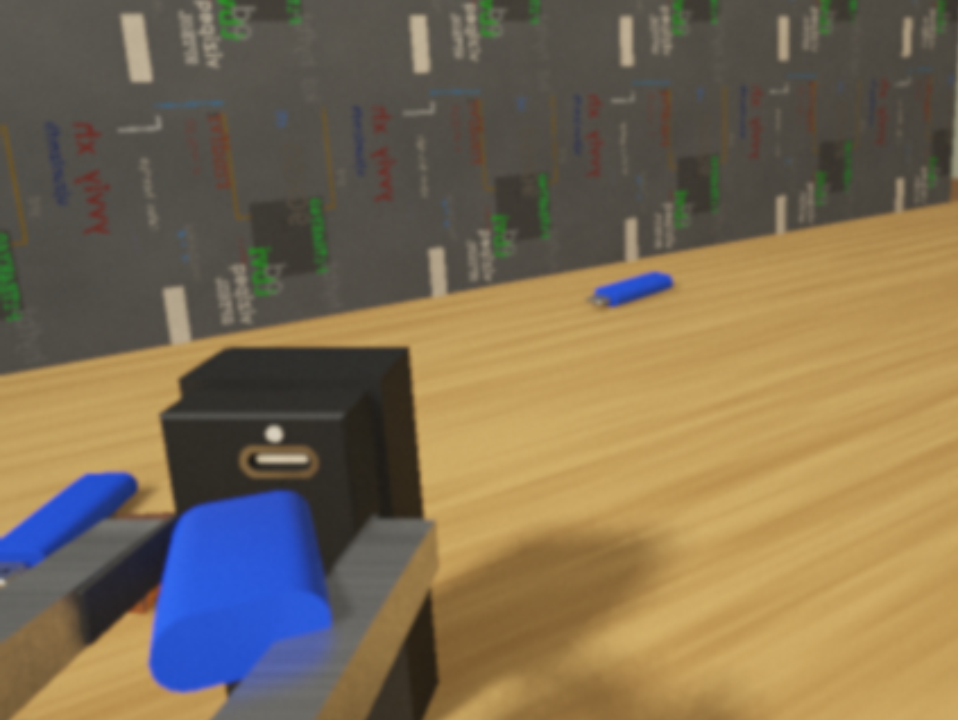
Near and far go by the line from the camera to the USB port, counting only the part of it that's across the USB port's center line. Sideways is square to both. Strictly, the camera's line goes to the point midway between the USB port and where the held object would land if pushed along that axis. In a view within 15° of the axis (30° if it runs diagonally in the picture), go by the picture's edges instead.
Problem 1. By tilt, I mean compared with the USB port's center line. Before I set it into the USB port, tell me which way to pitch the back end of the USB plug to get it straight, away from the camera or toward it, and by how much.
Away from the camera by 28.5°
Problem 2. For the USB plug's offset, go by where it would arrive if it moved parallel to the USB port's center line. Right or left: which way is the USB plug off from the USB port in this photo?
It's off to the right.
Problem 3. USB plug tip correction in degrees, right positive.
11.2
